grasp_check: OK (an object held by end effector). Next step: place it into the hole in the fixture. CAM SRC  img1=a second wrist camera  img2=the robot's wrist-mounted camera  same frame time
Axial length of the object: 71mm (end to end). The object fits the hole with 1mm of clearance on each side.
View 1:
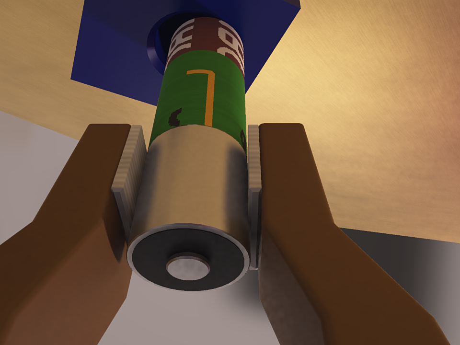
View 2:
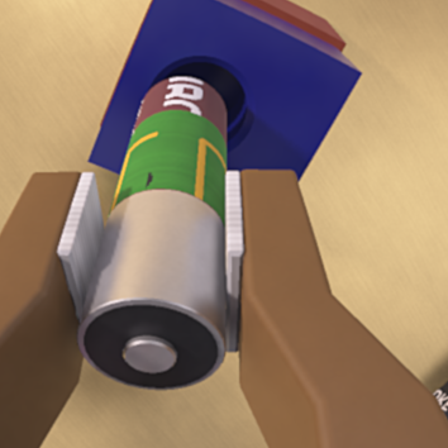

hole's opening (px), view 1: [193, 51]
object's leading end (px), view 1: [206, 51]
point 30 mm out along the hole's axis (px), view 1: [185, 128]
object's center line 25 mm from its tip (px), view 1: [202, 103]
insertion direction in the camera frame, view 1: [0.02, -0.81, 0.59]
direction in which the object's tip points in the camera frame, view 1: [0.01, -0.71, 0.70]
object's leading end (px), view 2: [183, 116]
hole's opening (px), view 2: [200, 109]
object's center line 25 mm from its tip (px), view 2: [174, 172]
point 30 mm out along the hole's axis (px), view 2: [195, 156]
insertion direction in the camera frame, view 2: [0.02, -0.52, 0.86]
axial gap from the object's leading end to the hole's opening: 2 mm
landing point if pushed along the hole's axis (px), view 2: [183, 114]
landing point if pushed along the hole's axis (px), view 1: [207, 48]
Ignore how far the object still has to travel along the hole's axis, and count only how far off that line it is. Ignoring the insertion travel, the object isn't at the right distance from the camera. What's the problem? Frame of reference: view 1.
It's too close to the camera.
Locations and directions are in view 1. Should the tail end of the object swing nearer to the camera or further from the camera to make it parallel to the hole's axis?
further
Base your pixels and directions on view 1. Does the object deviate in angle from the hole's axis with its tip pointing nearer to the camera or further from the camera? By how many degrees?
8° further
